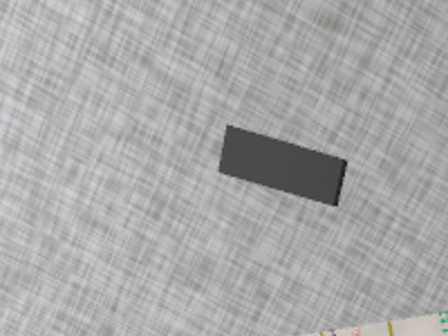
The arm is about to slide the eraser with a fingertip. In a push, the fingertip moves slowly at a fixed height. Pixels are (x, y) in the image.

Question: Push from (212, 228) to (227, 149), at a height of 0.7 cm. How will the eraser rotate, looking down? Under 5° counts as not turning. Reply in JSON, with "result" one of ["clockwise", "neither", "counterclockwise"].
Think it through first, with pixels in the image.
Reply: In the image, it goes mostly up.
The center of mass is at (283, 166).
The push's line passes left of the center of mass.
Pushing up, left of the center of mass, turns it clockwise.
Answer: {"result": "clockwise"}
